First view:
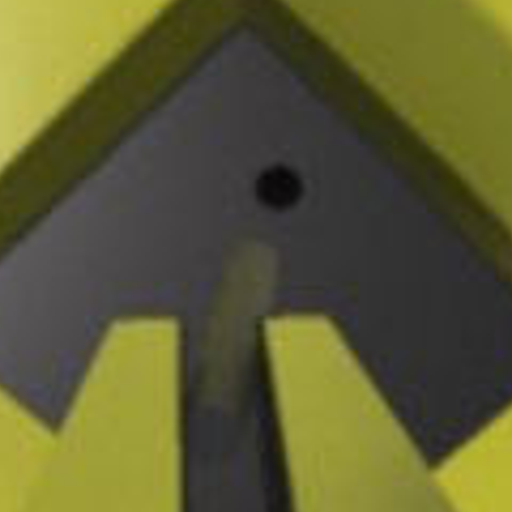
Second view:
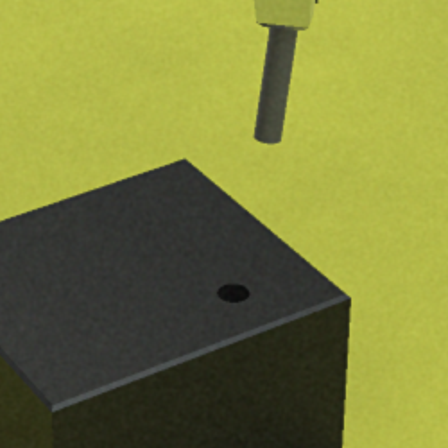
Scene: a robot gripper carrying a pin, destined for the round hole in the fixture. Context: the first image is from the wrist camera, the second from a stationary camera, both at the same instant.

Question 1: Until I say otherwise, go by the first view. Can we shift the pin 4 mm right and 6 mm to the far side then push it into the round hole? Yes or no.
No. Swing the pin's tail end 7° right and 6° to the far side, pivoting on its tip. Then make that move, and push it straight in.
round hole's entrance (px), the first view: [278, 187]
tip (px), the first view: [253, 264]
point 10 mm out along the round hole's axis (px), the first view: [285, 219]
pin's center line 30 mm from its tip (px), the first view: [222, 389]
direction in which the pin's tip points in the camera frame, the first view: [0.20, -0.25, 0.95]
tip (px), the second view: [267, 138]
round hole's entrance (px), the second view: [233, 293]
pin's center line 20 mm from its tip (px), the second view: [282, 39]
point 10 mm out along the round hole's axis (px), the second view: [234, 251]
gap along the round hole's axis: 33 mm
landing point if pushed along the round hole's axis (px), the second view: [263, 280]
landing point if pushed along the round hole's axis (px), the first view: [237, 152]
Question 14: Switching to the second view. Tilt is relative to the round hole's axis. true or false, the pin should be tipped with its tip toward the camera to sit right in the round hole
false
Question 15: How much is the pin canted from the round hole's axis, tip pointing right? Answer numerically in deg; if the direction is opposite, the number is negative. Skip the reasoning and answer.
-6
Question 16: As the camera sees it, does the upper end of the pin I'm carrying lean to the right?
Yes
